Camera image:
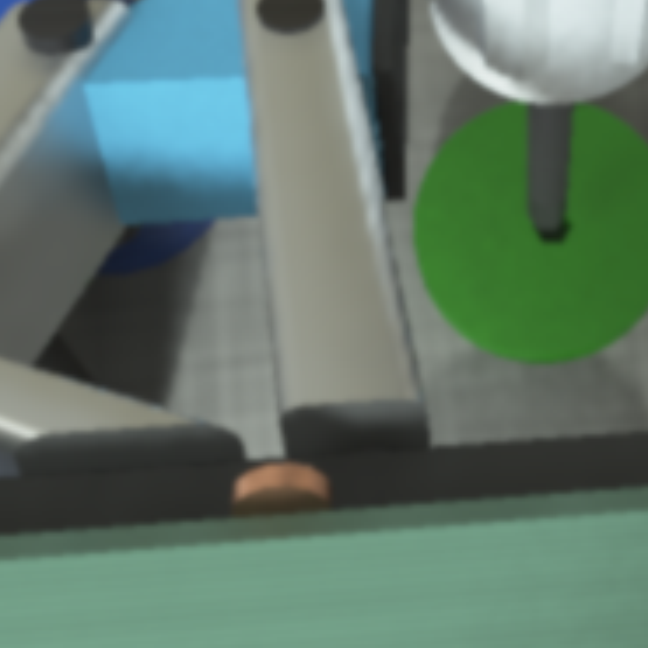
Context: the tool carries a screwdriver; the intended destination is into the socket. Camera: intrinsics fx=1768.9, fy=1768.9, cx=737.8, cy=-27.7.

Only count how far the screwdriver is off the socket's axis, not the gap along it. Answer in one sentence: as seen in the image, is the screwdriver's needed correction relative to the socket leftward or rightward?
Its needed correction is rightward.

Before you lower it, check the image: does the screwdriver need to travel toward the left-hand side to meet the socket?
No

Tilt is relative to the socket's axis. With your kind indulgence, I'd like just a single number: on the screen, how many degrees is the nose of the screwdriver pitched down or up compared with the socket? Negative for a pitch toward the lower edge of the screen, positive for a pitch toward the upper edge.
-4°

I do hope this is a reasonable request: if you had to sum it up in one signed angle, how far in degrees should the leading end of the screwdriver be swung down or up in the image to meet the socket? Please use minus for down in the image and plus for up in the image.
+4°

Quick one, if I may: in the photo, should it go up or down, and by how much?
Up, 1 mm
